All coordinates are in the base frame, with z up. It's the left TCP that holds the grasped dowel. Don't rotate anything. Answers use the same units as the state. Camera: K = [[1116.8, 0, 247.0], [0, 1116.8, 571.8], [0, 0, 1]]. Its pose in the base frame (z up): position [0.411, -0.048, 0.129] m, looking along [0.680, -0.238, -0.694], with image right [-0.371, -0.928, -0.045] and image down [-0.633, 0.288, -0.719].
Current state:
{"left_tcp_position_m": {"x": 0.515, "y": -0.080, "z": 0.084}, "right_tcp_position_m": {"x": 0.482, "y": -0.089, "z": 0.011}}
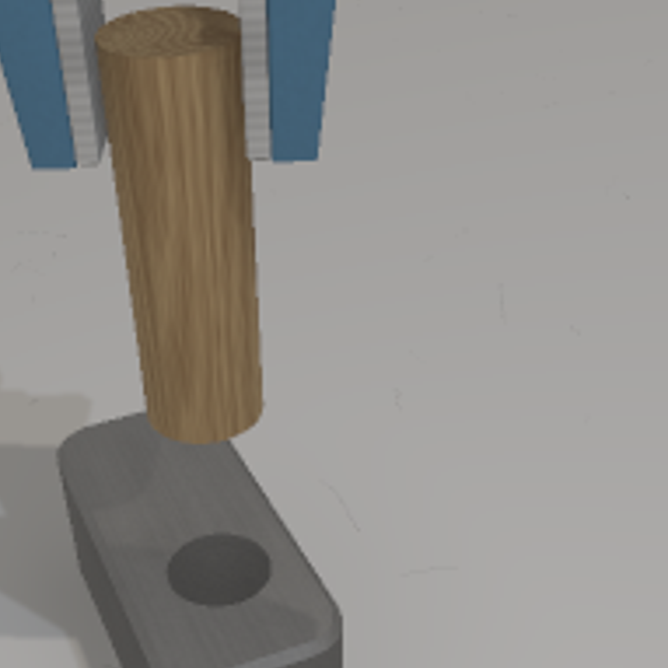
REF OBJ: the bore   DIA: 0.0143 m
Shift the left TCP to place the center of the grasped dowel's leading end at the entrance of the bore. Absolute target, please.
{"x": 0.515, "y": -0.080, "z": 0.057}
